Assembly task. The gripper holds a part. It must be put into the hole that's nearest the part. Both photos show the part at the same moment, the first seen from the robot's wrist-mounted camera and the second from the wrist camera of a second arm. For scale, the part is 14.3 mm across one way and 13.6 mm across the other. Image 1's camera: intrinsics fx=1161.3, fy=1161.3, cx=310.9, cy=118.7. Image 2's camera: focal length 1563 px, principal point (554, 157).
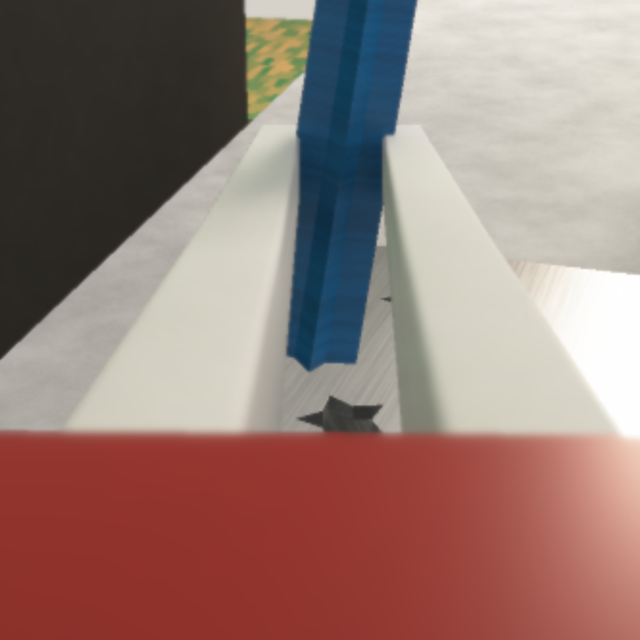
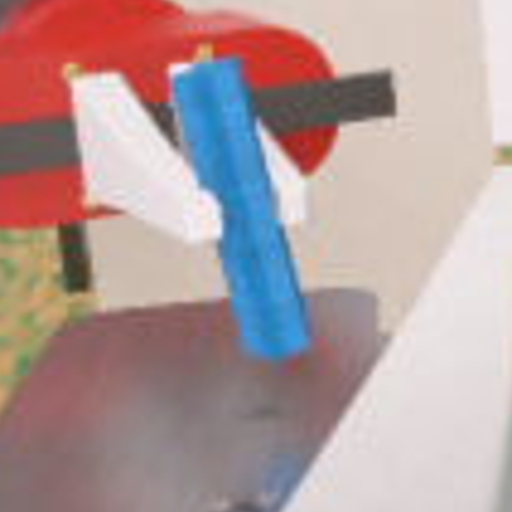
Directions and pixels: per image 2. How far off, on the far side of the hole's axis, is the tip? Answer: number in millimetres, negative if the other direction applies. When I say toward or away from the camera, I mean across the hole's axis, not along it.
1.4

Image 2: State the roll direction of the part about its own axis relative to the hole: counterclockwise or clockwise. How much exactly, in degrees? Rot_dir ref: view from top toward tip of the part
Counterclockwise, 19 deg

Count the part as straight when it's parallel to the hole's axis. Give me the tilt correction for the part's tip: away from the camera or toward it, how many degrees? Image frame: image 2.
Toward the camera, 5°

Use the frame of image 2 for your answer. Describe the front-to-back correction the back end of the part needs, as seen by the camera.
Leaning away from the camera

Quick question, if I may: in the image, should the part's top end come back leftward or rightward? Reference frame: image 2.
It should come back 8° rightward.

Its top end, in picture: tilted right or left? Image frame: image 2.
left
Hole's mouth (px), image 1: (344, 419)
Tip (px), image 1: (310, 351)
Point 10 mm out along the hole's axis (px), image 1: (344, 362)
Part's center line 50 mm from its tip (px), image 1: (360, 34)
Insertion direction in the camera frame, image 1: [0.01, 0.96, 0.28]
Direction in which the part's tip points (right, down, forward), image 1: [-0.15, 0.96, 0.23]
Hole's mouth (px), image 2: (264, 409)
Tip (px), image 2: (282, 347)
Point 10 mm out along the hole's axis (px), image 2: (258, 362)
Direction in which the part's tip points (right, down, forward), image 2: [0.19, 0.93, 0.31]
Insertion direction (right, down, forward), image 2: [0.08, 0.97, 0.21]
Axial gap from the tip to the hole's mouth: 12.0 mm
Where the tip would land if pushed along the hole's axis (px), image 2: (288, 403)
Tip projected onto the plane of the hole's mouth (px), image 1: (310, 420)

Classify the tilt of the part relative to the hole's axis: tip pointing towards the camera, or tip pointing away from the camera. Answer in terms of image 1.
Towards

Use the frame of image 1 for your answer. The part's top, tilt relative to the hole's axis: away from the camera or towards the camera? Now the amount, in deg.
Away, 3 deg
